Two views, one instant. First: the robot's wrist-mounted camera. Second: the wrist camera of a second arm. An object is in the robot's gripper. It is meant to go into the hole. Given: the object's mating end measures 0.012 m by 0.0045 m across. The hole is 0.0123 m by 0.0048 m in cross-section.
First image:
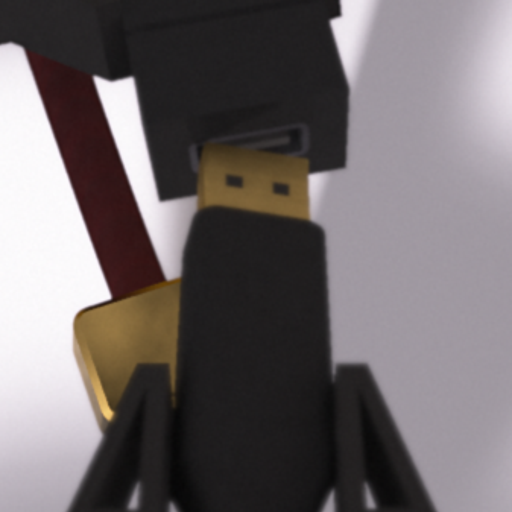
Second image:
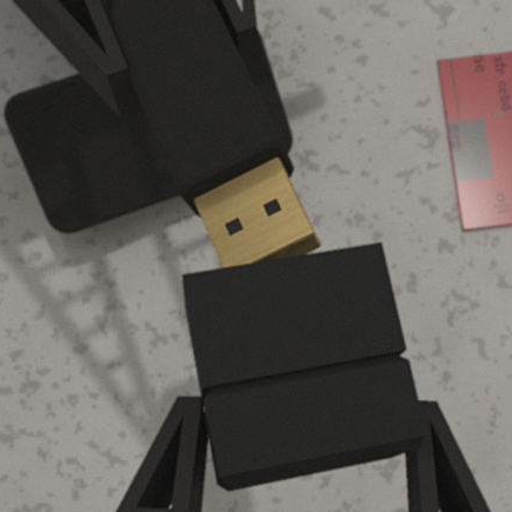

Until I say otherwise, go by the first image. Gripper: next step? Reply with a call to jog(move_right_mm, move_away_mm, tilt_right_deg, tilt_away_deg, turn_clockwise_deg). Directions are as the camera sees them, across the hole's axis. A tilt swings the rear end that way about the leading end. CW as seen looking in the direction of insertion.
jog(0.0, -0.1, 9, 12, -17)

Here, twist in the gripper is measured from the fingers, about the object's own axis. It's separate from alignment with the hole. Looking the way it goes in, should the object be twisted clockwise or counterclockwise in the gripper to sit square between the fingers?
It should be twisted counterclockwise in the gripper.

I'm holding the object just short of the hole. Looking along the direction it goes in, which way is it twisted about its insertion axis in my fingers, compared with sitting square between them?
Clockwise
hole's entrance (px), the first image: (249, 148)
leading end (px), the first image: (253, 162)
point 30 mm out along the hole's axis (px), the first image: (303, 383)
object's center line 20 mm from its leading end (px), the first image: (252, 299)
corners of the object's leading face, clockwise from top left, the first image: (205, 140), (308, 157), (298, 184), (198, 167)
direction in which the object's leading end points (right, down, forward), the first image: [-0.01, -0.77, 0.64]
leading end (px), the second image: (275, 261)
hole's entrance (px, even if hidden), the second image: (278, 277)
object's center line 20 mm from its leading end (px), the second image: (218, 136)
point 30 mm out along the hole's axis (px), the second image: (233, 58)
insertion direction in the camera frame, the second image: [0.20, 0.96, -0.20]
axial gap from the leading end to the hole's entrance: 2.0 mm
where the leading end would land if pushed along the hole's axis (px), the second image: (278, 277)
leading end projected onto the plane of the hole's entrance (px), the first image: (249, 148)
